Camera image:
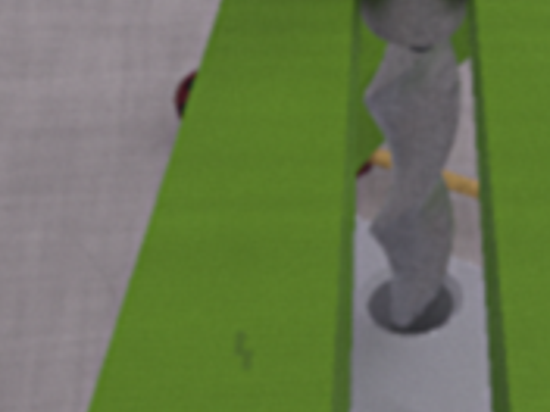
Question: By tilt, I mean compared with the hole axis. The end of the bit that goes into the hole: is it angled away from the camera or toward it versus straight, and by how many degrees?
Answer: Away from the camera, 17°
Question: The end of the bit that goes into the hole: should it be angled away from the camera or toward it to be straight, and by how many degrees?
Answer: Toward the camera, 17°
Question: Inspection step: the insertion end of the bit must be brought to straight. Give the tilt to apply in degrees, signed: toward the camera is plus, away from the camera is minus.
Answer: 17°
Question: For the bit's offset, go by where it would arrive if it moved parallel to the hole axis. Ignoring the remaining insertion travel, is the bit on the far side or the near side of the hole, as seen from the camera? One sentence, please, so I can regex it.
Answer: It is on the near side.
